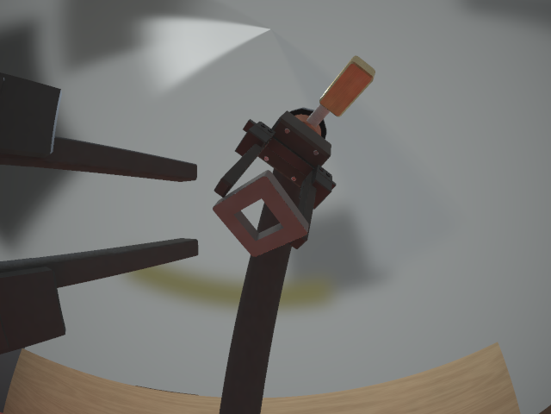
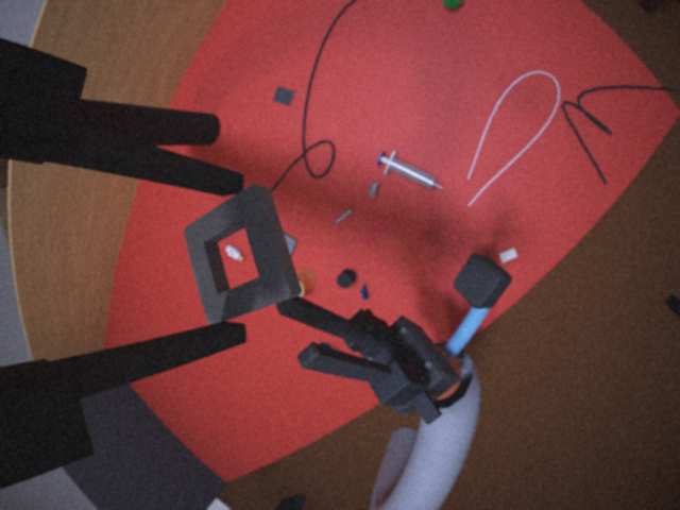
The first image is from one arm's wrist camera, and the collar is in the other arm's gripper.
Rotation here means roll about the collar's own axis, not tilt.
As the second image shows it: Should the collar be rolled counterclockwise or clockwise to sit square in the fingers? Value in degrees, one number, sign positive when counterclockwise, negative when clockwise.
-19
